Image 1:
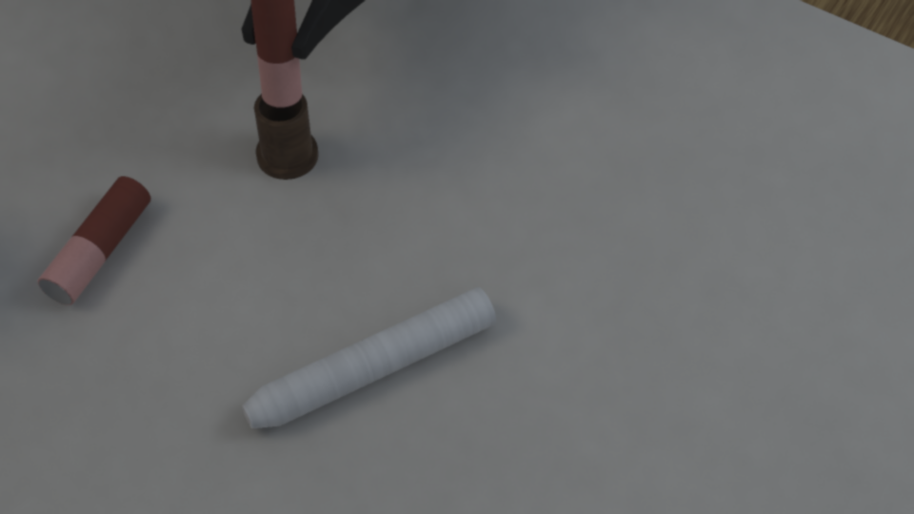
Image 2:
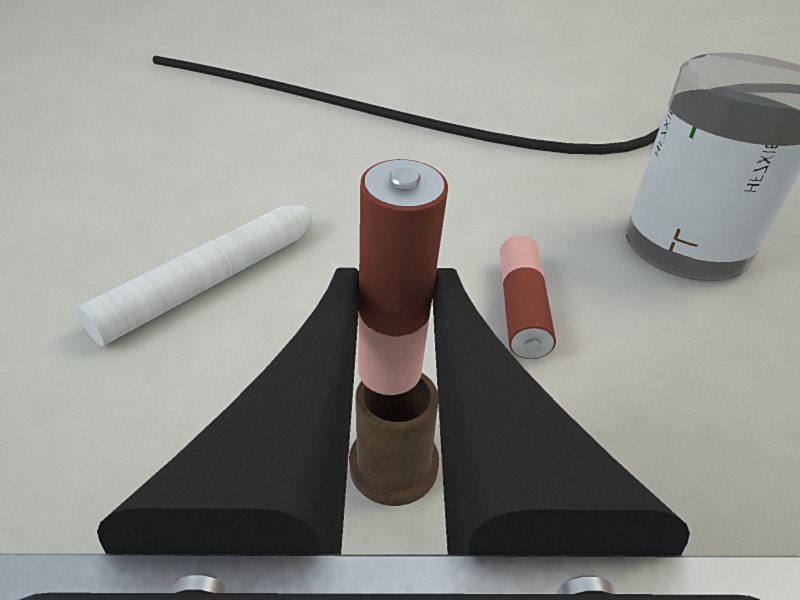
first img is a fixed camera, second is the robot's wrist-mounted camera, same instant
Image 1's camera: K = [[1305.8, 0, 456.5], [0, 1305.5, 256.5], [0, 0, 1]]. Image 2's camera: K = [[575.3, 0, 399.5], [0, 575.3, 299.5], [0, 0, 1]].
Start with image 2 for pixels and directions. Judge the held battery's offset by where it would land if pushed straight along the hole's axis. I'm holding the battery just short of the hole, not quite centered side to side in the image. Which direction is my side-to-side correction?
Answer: Rightward.

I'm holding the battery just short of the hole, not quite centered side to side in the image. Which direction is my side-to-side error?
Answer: Leftward.

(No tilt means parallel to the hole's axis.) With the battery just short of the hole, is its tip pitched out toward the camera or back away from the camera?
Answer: Back away from the camera

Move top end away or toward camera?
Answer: away

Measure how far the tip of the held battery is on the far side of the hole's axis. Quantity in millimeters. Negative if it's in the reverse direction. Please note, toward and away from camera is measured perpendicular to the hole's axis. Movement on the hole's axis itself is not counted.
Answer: 1.0

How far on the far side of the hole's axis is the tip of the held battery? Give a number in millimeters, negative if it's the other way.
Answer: 1.0
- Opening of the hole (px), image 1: (280, 105)
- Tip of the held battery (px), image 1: (282, 94)
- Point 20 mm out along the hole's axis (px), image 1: (275, 66)
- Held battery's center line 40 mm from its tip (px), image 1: (272, 3)
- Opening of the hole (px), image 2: (397, 394)
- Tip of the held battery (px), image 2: (389, 369)
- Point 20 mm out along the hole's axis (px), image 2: (399, 332)
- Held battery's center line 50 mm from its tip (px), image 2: (404, 181)
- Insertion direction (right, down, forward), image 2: [-0.03, 0.76, 0.65]
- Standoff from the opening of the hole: 7.5 mm
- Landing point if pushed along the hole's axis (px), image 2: (389, 391)
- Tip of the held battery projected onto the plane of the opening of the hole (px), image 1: (284, 108)

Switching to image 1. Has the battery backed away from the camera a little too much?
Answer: No
